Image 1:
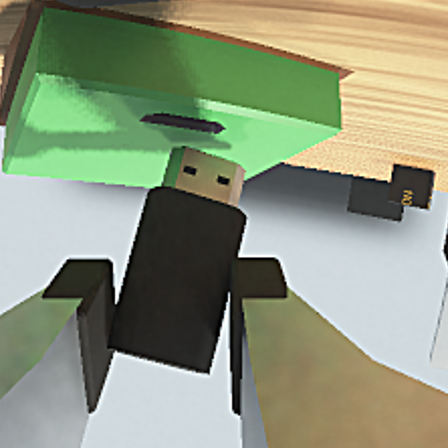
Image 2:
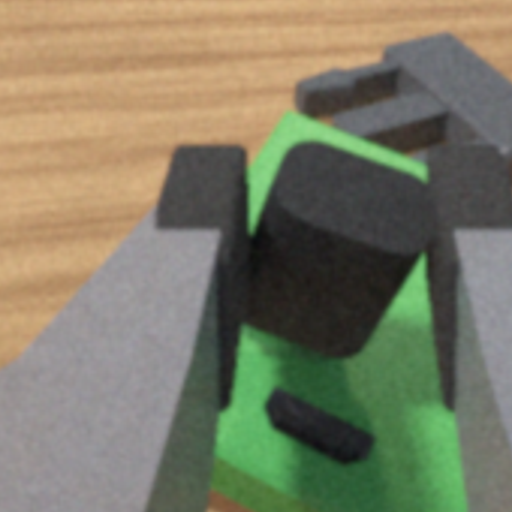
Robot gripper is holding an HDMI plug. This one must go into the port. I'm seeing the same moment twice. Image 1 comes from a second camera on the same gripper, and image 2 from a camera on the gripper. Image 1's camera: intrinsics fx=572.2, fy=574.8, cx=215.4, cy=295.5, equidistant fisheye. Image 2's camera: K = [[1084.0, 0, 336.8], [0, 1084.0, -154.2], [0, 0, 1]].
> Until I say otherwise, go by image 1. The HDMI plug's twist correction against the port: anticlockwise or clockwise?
The twist correction is clockwise.
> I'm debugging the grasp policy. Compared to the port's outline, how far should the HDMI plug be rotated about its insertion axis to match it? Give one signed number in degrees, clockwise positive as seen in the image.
13°
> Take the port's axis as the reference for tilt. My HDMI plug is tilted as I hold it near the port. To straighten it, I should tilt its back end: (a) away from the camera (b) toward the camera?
a
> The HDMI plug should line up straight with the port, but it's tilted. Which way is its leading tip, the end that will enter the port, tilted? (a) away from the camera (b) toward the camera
a
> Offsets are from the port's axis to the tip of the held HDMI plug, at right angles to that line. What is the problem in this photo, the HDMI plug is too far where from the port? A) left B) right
B
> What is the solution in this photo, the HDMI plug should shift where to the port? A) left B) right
A
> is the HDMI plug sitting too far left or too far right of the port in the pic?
too far right
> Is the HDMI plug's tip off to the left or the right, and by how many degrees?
The right, 14°
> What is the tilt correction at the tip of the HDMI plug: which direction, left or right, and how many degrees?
Left, 14°
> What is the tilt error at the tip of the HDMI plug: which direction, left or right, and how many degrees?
Right, 14°
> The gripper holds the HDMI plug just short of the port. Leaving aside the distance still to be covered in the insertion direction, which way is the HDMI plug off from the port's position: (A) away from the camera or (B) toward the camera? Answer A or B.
A
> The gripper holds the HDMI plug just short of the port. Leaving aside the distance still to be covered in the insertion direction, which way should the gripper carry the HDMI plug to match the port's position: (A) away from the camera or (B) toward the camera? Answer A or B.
B
